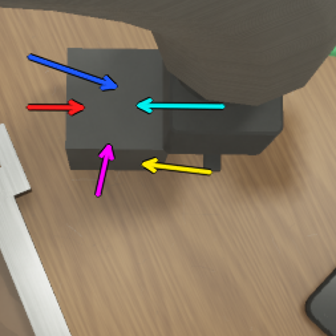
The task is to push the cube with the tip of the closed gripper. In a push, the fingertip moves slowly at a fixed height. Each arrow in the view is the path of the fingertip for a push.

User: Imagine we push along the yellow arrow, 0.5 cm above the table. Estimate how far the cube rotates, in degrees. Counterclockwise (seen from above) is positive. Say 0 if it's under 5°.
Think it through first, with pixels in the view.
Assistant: The push goes from [209, 172] to [144, 164].
In the view, it goes mostly left.
The center of mass is at [117, 113]. Projected to the push's height, it's at [116, 123].
The push's line passes below the center of mass.
Pushing left, below the center of mass, turns it clockwise.
Answer: -17
